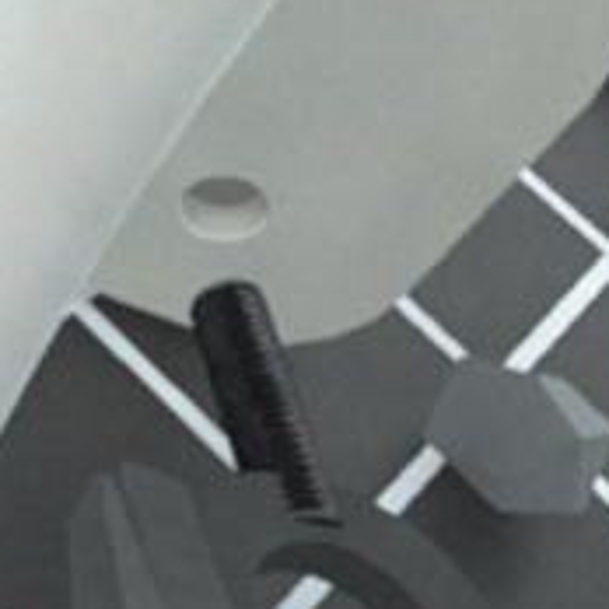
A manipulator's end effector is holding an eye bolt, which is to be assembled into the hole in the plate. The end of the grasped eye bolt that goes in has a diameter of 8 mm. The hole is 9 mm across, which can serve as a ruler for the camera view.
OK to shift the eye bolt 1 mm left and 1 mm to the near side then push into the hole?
Not yet. Tilt the eye bolt's rear end 14.6 degrees left, pivoting on its tip. Then make that move, and slide it straight in.
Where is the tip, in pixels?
(226, 304)
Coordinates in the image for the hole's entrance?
(223, 209)
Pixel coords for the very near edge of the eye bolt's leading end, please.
(227, 277)
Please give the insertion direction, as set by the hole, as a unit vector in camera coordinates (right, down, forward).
[0.15, -0.72, 0.68]
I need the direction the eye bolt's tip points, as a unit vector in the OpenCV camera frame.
[-0.10, -0.69, 0.71]
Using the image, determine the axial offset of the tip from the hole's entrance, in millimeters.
13 mm
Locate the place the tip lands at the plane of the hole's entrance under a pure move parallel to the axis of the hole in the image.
(229, 213)
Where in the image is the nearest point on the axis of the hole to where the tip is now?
(219, 299)
